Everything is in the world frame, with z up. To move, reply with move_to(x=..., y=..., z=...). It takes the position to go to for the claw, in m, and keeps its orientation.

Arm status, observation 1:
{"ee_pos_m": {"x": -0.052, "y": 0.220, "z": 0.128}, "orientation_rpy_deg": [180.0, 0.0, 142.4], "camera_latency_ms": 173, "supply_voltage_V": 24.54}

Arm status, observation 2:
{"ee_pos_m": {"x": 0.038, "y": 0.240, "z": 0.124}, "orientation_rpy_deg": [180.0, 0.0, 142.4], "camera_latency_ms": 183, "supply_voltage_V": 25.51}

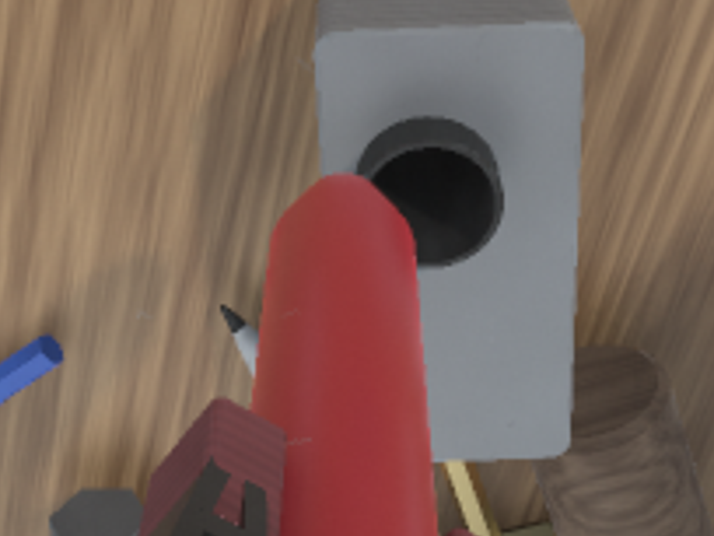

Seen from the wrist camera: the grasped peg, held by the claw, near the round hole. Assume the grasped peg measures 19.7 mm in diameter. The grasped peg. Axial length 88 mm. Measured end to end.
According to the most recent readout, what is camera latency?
183 ms
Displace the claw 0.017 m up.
move_to(x=0.038, y=0.240, z=0.141)
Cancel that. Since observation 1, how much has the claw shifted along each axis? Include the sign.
{"x": 0.090, "y": 0.020, "z": -0.004}
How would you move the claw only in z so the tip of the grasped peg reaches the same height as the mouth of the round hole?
move_to(x=0.038, y=0.240, z=0.110)
